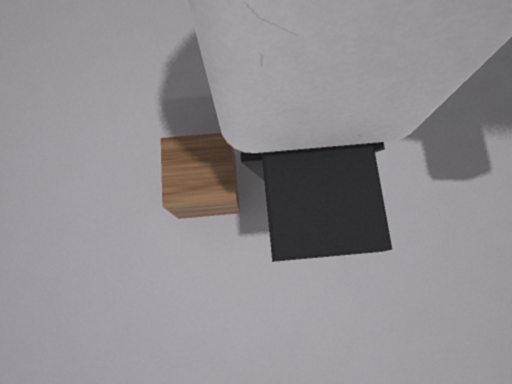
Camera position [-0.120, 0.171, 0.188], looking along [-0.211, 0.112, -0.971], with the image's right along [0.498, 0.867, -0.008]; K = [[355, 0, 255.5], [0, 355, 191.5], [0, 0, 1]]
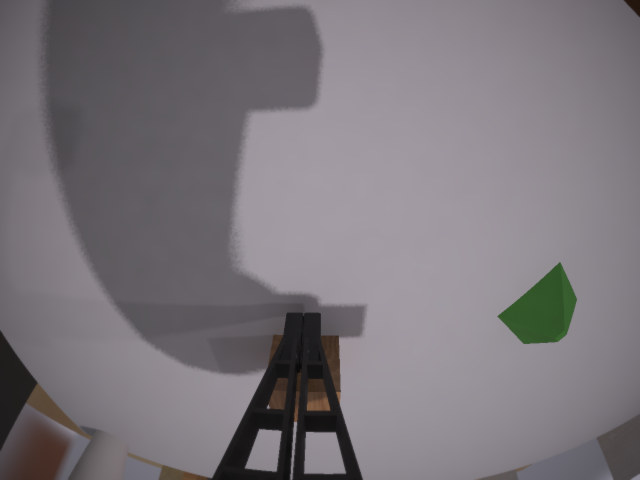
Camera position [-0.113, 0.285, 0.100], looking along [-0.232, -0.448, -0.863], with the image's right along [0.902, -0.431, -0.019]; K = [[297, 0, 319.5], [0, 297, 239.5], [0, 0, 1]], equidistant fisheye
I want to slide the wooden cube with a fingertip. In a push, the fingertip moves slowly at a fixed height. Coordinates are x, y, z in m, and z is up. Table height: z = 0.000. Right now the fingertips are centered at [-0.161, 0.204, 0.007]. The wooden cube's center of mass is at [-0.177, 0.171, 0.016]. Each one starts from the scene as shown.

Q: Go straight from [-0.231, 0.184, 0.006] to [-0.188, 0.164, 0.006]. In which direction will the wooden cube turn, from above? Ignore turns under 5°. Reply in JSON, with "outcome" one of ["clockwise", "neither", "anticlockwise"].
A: {"outcome": "anticlockwise"}

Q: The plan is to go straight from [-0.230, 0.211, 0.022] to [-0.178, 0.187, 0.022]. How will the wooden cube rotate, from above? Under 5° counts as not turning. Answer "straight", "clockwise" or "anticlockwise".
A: clockwise

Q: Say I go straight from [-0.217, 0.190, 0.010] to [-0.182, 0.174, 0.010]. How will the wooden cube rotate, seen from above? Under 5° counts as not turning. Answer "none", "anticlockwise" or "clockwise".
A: none

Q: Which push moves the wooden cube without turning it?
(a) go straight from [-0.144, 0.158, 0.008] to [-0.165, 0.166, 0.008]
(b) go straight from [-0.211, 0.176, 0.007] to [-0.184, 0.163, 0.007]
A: (a)

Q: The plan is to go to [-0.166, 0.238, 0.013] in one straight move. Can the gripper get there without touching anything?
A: Yes.

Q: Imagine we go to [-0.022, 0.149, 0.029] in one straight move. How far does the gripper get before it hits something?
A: All the way

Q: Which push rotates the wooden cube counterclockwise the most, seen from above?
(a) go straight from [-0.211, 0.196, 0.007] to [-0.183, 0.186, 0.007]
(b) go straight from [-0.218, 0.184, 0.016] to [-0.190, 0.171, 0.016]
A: (b)

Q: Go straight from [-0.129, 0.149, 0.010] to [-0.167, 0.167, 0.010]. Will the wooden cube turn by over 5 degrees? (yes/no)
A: no

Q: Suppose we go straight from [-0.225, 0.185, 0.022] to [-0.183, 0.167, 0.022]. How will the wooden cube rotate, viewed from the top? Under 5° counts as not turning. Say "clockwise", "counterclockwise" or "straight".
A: counterclockwise
